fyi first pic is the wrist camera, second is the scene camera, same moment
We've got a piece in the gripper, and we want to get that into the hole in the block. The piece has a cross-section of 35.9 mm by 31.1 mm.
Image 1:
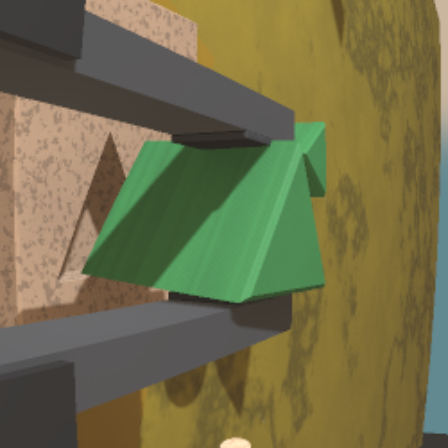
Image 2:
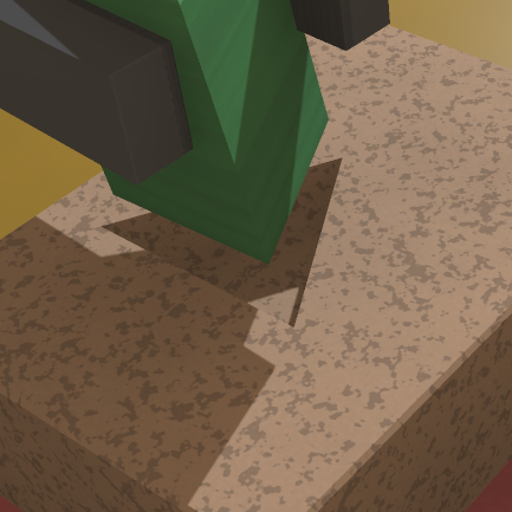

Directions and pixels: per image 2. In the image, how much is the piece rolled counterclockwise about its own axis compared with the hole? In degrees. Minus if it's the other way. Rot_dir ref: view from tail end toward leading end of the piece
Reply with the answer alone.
-3.1
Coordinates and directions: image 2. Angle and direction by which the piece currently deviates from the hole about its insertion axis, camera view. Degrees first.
3.1° clockwise
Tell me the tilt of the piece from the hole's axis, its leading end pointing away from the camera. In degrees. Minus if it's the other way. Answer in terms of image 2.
-3.5
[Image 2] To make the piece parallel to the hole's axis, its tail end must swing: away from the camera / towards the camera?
Towards
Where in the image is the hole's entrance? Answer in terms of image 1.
(110, 226)
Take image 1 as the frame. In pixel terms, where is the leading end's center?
(134, 226)
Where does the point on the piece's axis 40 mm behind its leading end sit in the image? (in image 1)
(280, 242)
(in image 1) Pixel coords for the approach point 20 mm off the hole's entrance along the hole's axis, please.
(179, 227)
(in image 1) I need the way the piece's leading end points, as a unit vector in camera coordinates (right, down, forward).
[-0.85, -0.06, 0.52]
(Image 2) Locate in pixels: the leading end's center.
(238, 195)
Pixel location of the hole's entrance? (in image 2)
(246, 232)
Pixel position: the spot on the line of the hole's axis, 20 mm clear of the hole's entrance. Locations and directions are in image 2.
(227, 128)
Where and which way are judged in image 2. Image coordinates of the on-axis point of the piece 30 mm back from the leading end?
(179, 24)
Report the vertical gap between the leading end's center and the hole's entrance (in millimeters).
7 mm
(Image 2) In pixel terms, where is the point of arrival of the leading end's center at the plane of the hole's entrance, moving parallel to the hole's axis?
(245, 232)
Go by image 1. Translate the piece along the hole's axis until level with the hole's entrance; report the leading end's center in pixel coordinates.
(110, 226)
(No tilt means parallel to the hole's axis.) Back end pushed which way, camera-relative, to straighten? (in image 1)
Away from the camera.
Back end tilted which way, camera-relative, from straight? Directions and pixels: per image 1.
Toward the camera.
